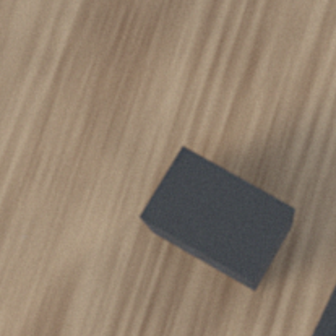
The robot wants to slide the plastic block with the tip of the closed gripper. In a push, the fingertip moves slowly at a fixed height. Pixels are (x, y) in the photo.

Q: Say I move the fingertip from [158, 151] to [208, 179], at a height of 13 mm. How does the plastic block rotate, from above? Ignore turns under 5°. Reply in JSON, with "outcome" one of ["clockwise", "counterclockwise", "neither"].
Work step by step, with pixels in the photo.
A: In the photo, it goes mostly right.
The center of mass is at [220, 221]. Projected to the push's height, it's at [221, 225].
The push's line passes above the center of mass.
Pushing right, above the center of mass, turns it clockwise.
Answer: {"outcome": "clockwise"}
